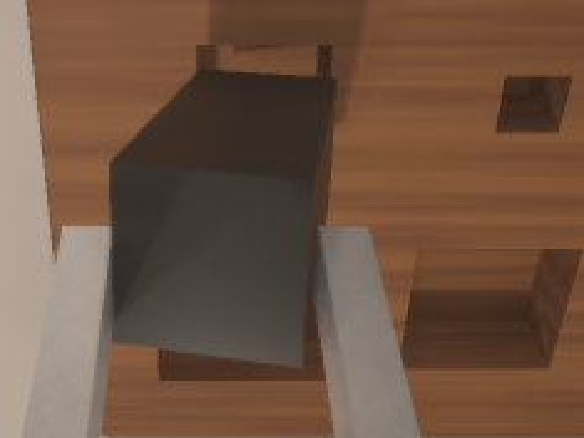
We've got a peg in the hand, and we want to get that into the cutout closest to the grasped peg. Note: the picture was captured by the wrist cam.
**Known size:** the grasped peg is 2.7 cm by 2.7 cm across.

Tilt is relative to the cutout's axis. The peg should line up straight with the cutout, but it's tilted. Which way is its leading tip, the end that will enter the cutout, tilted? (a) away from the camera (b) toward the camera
a

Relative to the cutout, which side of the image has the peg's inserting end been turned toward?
Right

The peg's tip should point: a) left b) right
a

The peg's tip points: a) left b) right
b

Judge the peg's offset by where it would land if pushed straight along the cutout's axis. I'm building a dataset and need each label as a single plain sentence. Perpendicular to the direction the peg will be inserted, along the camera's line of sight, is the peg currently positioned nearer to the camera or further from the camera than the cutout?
It is positioned further from the camera.

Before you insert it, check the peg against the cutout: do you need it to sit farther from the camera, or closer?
Closer
